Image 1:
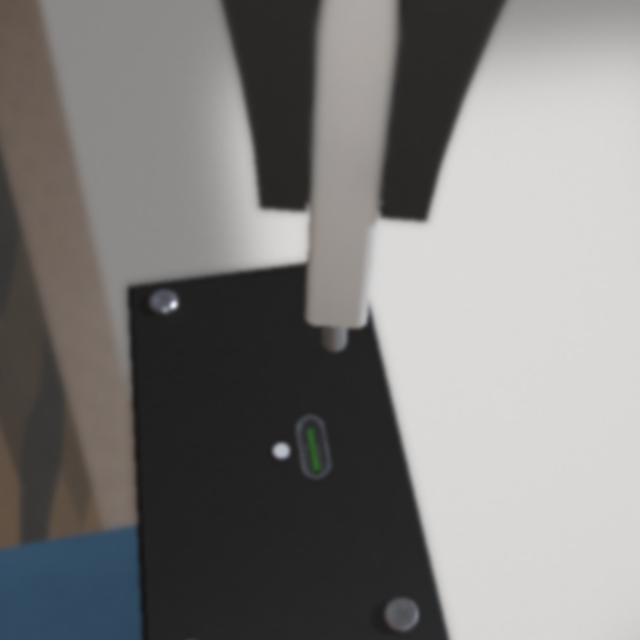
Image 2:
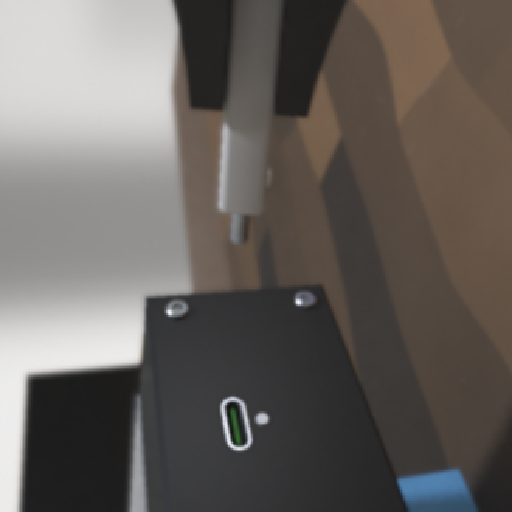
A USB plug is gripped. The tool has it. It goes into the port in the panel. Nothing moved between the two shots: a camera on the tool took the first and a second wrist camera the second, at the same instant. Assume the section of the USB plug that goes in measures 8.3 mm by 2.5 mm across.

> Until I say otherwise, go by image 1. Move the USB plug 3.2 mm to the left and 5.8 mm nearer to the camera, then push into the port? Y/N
No. That move goes the wrong way. Swing the USB plug's back end 3.2° to the left, pivoting on its tip. Turn it 13.0° anticlockwise, as seen from its back end. Move the USB plug 3.2 mm to the left and 5.8 mm further from the camera. Then guide it straight in.
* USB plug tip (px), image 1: [335, 320]
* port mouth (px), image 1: [313, 446]
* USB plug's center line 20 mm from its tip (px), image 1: [346, 186]
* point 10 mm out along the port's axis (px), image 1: [311, 408]
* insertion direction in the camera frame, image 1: [-0.07, 0.64, 0.76]
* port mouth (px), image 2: [236, 423]
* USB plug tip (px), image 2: [240, 225]
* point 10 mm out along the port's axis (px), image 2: [243, 383]
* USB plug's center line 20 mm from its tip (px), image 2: [249, 104]
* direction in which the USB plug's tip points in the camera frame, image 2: [-0.11, 0.84, 0.54]
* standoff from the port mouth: 36.8 mm
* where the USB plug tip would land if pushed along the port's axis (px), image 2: [215, 393]
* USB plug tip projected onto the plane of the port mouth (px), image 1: [338, 483]
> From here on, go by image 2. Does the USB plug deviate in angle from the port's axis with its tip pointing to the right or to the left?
right
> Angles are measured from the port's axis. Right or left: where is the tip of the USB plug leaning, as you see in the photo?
right
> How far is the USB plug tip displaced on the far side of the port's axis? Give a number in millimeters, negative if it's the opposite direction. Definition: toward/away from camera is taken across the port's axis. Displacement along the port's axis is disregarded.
5.2
